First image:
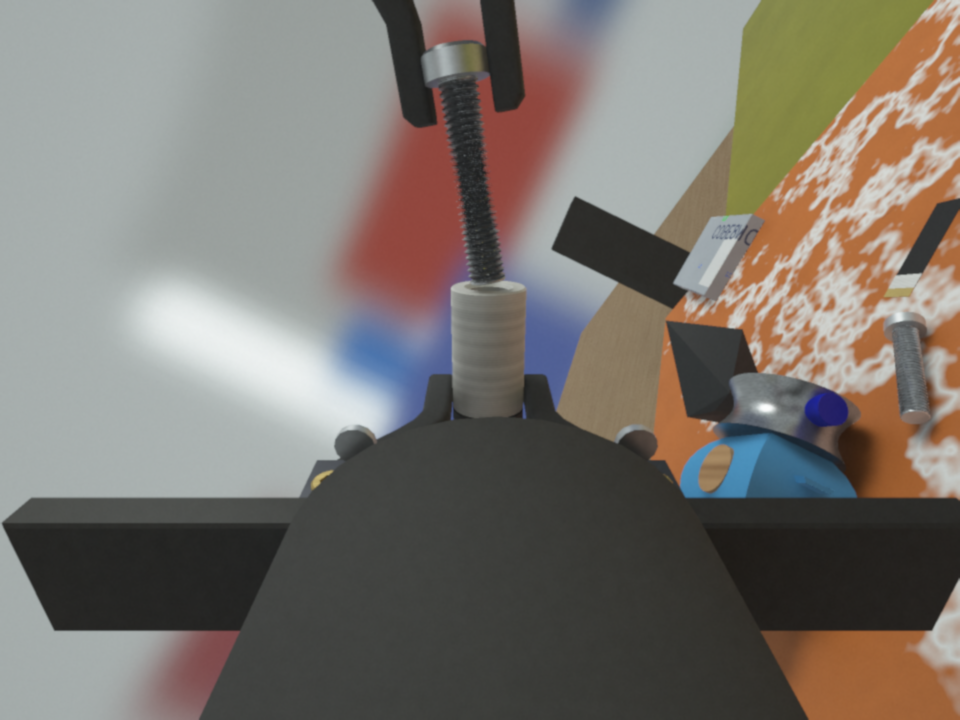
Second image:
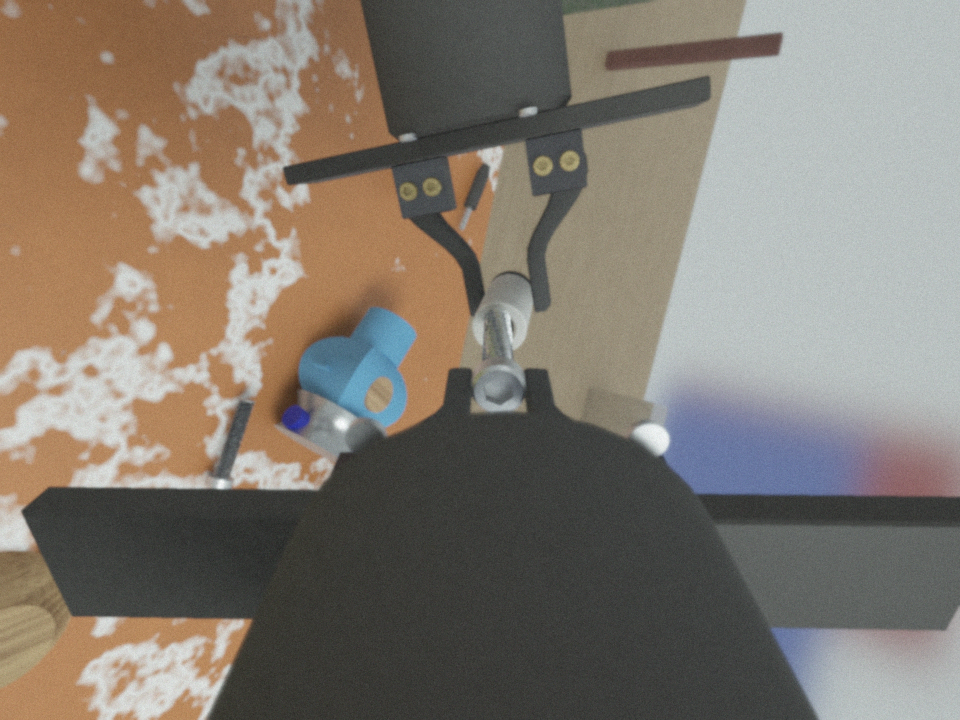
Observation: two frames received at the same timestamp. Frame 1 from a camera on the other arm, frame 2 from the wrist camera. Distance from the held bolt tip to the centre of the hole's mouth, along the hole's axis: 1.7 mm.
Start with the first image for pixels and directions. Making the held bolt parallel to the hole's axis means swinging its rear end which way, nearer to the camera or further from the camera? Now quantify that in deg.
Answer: 0°

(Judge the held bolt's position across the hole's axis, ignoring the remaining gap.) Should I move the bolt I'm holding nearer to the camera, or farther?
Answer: I should move it farther.

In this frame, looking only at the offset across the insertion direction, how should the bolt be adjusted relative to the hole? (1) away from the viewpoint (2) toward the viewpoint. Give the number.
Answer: 1

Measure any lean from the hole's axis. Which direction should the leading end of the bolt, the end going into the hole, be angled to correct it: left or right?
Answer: left

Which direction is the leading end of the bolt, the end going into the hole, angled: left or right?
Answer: right

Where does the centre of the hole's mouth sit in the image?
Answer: (488, 286)

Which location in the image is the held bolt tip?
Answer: (487, 281)

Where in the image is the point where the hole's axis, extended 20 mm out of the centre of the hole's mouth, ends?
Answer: (489, 190)

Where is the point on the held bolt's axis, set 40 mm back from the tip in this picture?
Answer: (456, 72)

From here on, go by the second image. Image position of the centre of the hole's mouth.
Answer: (498, 328)

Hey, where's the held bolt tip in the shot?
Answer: (496, 320)

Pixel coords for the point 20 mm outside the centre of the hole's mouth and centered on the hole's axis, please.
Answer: (488, 357)

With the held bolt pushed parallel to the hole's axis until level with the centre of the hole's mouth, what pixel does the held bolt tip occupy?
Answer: (497, 318)

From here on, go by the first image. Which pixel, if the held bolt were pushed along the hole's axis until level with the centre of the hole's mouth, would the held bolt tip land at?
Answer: (487, 289)

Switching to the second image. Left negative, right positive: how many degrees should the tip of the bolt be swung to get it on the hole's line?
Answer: 8°
